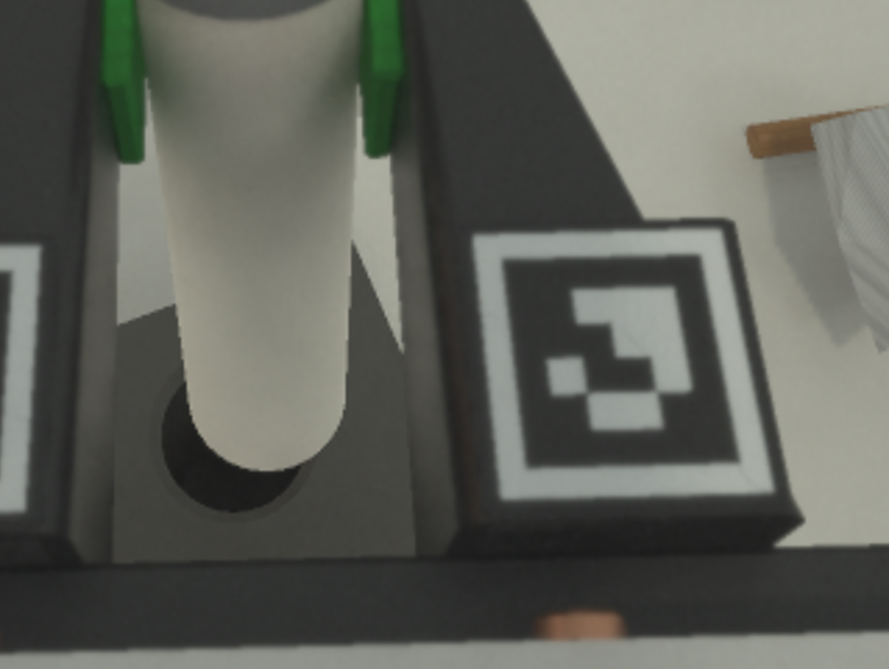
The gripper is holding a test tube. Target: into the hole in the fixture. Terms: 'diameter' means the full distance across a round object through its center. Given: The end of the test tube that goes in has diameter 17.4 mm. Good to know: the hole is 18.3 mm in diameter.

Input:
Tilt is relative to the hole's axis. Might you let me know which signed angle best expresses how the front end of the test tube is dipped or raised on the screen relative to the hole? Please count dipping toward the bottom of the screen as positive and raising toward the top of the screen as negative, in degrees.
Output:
+8°
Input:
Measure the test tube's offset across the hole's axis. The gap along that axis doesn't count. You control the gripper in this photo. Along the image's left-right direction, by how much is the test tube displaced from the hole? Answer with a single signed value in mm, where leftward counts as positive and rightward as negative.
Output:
-4 mm
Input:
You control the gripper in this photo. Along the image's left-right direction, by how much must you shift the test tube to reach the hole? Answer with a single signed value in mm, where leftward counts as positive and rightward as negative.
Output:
+4 mm
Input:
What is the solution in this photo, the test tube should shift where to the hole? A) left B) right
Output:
A
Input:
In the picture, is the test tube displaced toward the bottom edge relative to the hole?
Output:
Yes
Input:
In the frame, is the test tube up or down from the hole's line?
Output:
It's down from the line in the frame.
